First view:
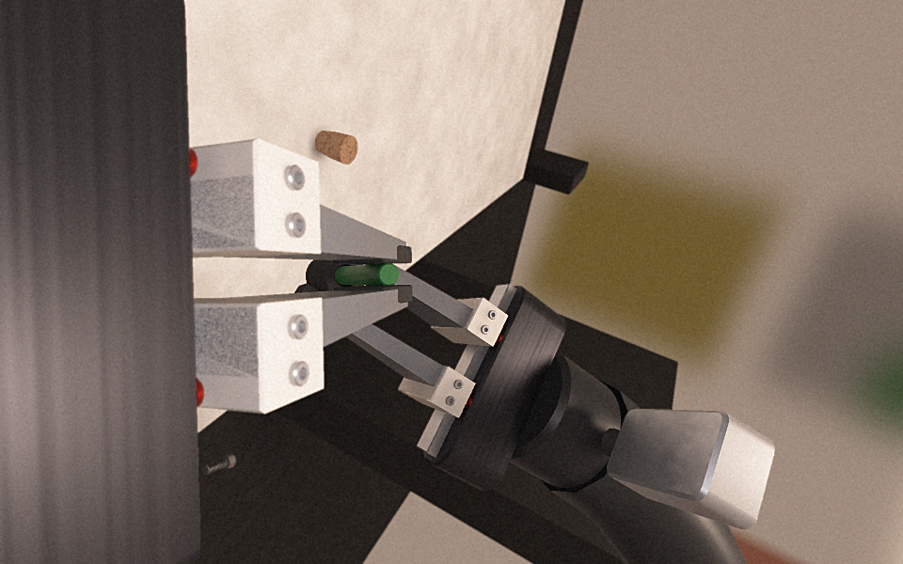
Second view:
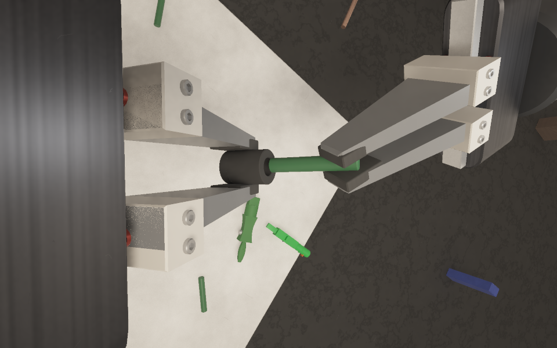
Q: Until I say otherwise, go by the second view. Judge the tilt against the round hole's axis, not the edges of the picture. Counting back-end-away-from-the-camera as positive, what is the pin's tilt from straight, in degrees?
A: 1.9 degrees
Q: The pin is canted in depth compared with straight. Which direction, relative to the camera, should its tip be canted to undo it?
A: Away from the camera
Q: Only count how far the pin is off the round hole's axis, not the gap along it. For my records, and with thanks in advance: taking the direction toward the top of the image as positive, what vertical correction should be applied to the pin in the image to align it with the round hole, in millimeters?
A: -0.8 mm
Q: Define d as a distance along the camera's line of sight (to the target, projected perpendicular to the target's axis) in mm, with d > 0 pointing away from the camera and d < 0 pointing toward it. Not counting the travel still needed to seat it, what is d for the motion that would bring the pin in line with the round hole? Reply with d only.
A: -1.4
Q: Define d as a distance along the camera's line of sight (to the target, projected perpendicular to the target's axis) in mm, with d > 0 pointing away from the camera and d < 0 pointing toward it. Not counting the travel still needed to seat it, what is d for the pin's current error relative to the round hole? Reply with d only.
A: 1.4
